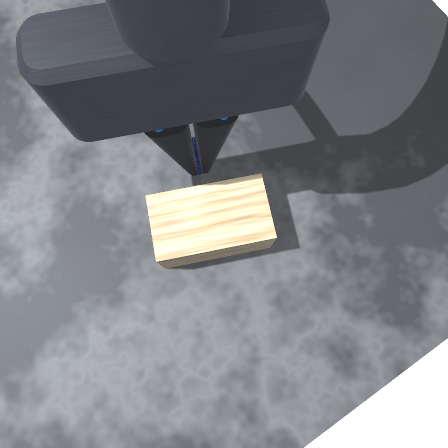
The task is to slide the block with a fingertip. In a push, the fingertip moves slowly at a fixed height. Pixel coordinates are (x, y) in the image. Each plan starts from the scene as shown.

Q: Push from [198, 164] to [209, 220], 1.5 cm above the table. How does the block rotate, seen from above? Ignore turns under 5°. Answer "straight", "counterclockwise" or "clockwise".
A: straight

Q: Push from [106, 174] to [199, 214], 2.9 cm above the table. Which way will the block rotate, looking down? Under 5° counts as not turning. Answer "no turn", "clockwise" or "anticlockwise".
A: anticlockwise

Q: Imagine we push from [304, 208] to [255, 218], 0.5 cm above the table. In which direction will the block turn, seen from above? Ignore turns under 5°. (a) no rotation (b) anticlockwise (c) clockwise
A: a

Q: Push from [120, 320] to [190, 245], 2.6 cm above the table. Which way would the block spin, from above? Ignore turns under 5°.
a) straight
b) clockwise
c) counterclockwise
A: b

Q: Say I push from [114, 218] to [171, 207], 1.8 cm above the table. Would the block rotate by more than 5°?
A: Yes.

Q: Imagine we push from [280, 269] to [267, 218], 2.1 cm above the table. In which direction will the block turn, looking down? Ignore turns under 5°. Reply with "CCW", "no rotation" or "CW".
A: CCW

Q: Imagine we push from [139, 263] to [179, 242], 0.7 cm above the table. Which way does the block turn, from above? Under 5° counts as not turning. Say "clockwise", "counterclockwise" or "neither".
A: neither

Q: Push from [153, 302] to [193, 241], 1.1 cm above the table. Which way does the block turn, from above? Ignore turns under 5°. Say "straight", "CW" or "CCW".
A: CW

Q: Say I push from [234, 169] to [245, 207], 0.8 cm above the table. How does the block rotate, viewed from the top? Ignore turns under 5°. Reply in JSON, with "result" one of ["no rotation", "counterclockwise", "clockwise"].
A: {"result": "clockwise"}

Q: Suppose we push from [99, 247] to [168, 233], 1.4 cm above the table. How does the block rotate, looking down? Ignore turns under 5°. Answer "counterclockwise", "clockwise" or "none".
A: none

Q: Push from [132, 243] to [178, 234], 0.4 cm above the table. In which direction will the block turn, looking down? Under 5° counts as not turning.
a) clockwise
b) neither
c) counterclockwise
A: b

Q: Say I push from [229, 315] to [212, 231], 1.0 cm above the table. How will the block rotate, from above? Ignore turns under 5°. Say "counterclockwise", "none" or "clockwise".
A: none

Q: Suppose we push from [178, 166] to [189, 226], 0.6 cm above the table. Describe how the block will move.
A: It slides, and turns counterclockwise by about 20° (seen from above).

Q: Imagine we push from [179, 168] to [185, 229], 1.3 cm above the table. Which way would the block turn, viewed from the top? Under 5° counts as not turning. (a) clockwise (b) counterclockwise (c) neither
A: b

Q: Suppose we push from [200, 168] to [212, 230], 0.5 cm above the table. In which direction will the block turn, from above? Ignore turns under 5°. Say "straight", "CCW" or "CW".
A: straight
